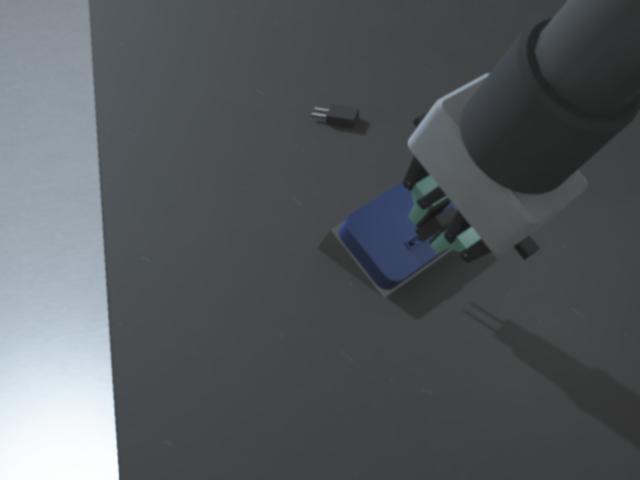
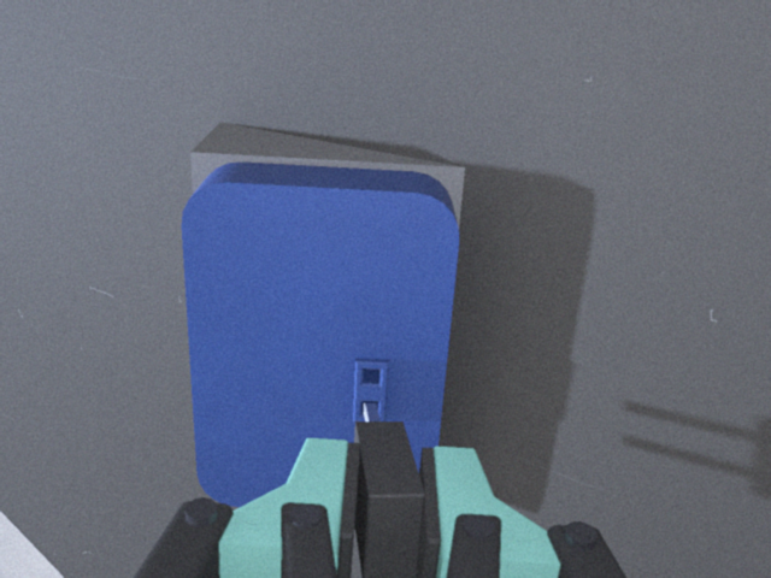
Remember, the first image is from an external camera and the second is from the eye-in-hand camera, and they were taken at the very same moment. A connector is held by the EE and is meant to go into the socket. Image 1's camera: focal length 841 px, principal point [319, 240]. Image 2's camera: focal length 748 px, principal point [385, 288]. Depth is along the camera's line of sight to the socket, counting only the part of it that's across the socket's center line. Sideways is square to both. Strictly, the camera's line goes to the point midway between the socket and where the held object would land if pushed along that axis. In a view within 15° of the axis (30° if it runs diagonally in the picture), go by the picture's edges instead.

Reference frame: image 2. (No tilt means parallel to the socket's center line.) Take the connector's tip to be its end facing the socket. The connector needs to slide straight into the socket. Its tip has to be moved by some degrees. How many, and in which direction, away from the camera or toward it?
5 degrees, toward the camera.
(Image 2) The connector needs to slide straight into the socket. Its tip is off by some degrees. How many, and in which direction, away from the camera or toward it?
5 degrees, away from the camera.
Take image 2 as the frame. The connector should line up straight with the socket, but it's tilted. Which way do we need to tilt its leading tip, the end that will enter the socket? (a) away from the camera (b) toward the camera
b
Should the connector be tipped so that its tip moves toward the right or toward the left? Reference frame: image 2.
Its tip should move toward the right.
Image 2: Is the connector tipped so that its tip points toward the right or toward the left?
Its tip points toward the left.
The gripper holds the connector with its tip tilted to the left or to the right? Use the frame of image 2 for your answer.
The tip is tilted to the left.
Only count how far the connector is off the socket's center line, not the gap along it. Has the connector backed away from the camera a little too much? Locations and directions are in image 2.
Yes
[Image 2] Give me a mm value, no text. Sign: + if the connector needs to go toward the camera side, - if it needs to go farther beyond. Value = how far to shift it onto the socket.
3.5
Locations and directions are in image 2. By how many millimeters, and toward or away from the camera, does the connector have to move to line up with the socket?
3.5 mm toward the camera.
